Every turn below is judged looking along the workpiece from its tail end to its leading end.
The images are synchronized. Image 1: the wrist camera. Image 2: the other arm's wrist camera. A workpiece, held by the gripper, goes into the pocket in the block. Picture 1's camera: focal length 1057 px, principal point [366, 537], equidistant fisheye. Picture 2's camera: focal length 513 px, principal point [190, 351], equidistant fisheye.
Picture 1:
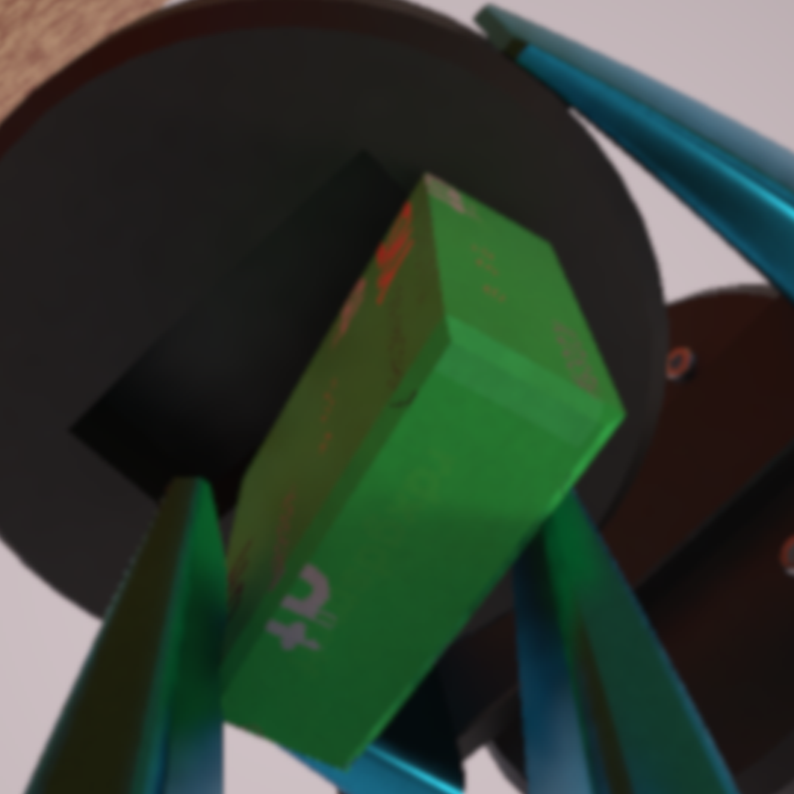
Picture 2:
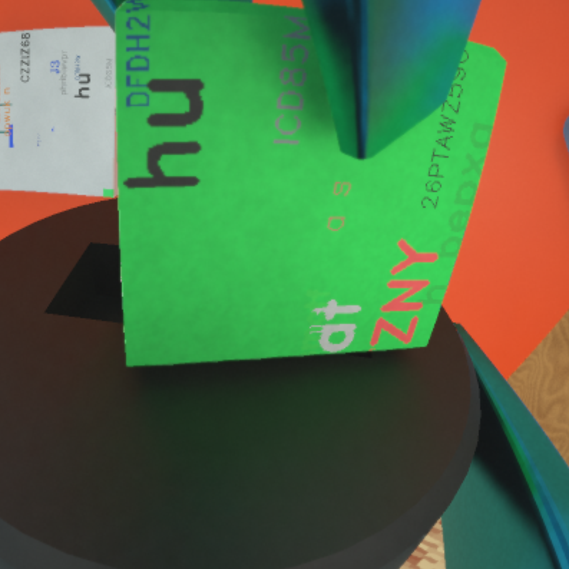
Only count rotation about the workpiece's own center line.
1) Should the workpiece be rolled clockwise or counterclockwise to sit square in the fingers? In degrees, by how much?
31° counterclockwise
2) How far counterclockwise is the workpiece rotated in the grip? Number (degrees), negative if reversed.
-31
